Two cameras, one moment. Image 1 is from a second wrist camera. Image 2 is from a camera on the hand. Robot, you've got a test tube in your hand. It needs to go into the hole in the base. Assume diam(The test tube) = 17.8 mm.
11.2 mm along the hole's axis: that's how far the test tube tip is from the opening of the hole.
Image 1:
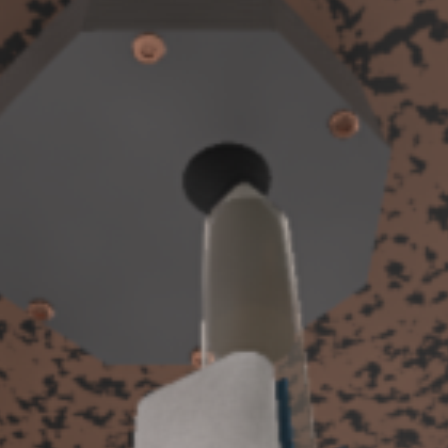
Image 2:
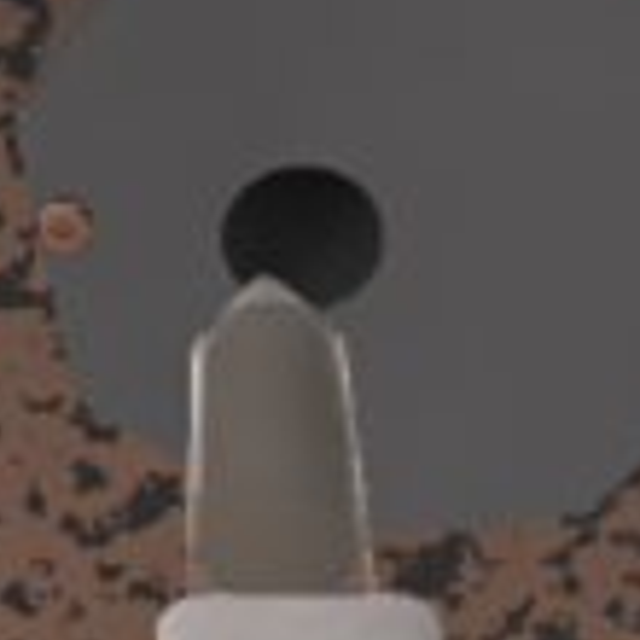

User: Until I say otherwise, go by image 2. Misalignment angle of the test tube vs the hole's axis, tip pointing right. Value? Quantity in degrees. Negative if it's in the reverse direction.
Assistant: -1
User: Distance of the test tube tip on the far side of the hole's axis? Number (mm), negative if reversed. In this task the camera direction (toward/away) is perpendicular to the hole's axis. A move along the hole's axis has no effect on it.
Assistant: 1.3
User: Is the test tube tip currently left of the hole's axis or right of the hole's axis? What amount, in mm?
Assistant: 5.1 mm left
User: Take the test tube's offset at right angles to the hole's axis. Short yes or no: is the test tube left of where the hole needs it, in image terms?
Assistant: Yes
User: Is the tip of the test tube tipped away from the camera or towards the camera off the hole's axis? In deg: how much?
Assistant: 3° towards
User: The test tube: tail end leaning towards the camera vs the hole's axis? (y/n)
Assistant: no
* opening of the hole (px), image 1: x=226, y=181
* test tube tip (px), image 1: x=244, y=192
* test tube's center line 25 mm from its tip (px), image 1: x=247, y=258
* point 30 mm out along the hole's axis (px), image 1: x=235, y=258
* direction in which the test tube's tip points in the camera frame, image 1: [0.00, -0.62, 0.78]
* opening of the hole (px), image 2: x=303, y=240
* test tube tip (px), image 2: x=265, y=292
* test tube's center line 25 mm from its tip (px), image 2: x=271, y=412
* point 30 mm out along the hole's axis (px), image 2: x=312, y=361
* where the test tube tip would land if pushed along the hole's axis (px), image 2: x=264, y=250
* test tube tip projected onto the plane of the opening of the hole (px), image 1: x=240, y=166
